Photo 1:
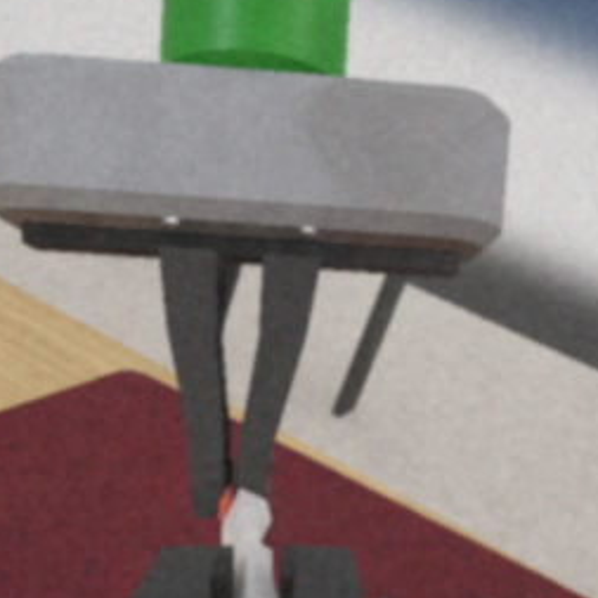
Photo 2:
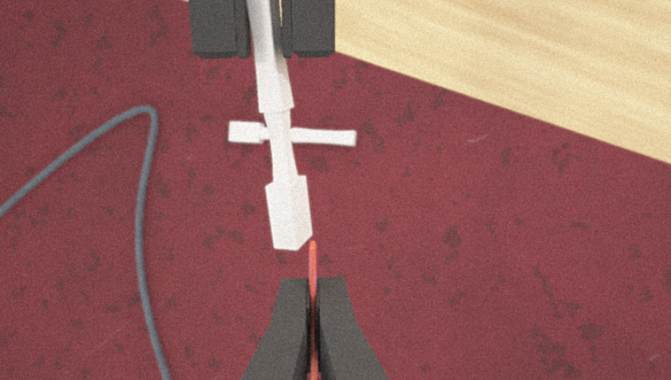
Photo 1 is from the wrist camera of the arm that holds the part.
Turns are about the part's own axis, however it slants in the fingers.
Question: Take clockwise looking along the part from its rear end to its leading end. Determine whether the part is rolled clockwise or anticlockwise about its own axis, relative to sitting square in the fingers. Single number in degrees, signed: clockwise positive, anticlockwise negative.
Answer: 26.4
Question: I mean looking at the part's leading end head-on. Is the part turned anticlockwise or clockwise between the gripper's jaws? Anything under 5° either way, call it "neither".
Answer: Anticlockwise
